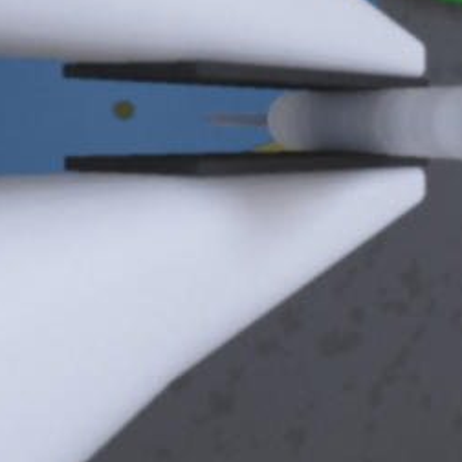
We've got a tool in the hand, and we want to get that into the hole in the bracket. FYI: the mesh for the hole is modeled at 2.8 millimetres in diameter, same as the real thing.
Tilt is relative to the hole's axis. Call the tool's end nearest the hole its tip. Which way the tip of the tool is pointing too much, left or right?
It points too much to the left.

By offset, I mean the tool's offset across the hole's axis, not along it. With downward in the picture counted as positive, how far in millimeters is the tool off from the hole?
+1 mm

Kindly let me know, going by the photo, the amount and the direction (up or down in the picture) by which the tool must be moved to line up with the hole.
Up, 1 mm

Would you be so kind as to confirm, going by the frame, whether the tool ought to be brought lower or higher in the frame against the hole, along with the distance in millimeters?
Higher, 1 mm

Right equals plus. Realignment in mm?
-10 mm

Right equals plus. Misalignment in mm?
10 mm

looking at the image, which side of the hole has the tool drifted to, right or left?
right
